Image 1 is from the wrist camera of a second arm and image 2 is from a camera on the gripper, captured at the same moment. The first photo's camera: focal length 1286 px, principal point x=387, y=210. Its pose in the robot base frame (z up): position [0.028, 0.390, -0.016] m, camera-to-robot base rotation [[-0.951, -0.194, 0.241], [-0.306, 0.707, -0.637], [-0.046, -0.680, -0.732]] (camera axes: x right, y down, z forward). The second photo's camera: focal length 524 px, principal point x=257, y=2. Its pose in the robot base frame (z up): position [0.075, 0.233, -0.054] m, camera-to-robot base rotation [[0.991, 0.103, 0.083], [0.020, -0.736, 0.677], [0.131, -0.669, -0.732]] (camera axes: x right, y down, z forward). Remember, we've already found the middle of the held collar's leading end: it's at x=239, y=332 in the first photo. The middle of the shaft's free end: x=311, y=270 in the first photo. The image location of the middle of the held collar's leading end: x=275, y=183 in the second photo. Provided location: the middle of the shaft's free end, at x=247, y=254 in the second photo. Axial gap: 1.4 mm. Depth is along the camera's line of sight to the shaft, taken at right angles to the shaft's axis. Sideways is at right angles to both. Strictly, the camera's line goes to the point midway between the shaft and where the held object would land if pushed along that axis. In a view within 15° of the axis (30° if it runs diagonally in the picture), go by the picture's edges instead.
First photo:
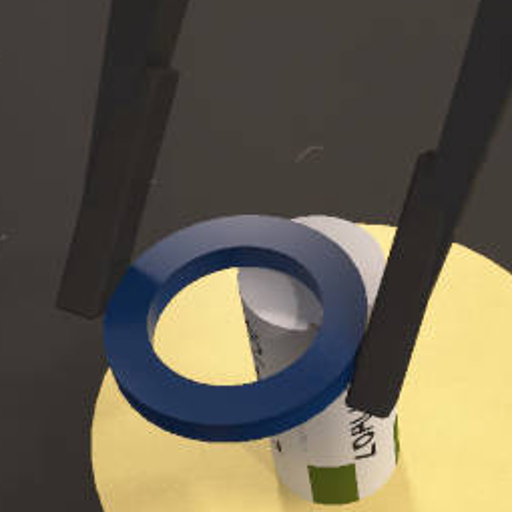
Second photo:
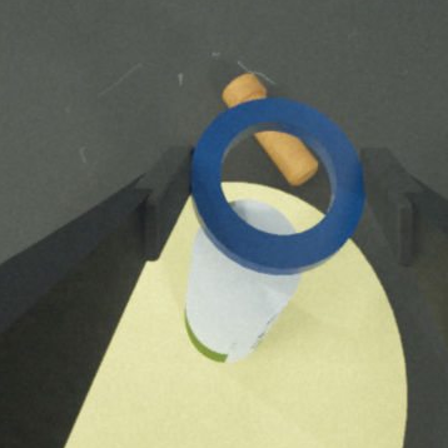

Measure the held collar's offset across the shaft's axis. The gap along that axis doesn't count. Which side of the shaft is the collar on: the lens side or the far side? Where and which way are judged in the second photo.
the far side
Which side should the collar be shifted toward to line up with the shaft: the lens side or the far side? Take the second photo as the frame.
the lens side
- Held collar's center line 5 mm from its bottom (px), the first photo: x=235, y=312
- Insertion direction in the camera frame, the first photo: [0.05, 0.68, 0.73]
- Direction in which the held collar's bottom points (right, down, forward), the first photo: [0.05, 0.68, 0.73]
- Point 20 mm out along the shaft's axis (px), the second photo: x=260, y=220
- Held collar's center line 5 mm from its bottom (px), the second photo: x=279, y=173
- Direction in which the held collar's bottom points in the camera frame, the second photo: [-0.13, 0.67, 0.73]
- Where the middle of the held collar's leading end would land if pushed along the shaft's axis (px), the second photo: x=274, y=185
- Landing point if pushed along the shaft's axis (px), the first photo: x=241, y=338
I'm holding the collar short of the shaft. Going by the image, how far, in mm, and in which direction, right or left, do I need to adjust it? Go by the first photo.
12.7 mm, right
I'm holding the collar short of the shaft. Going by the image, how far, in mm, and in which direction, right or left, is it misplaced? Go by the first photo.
12.7 mm, left
